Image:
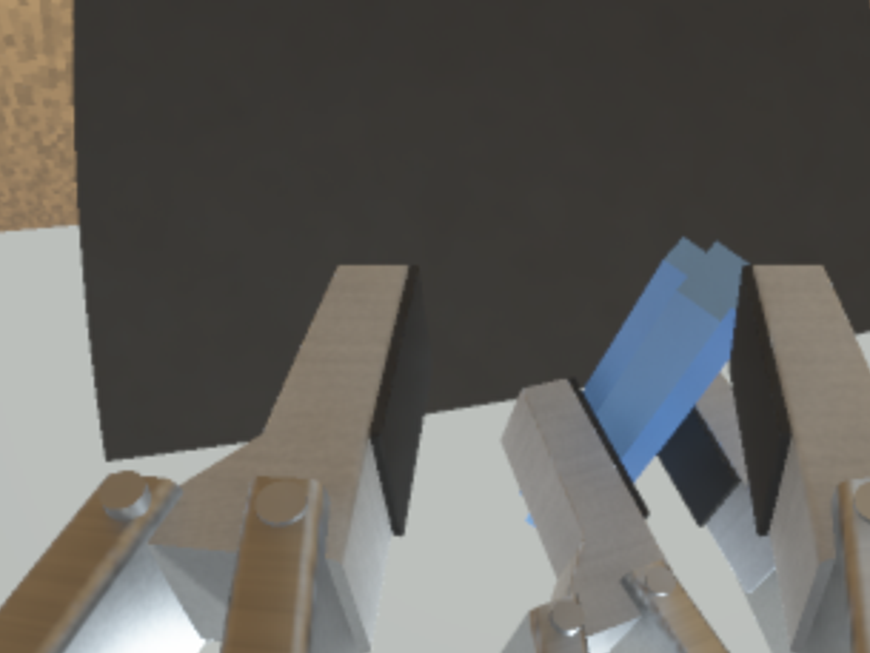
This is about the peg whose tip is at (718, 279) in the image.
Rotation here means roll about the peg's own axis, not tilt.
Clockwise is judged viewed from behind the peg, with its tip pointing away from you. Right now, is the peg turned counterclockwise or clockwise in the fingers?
Clockwise
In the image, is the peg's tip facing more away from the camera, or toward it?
Toward
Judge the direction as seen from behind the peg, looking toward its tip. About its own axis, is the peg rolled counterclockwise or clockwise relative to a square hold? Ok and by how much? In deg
Clockwise, 32°
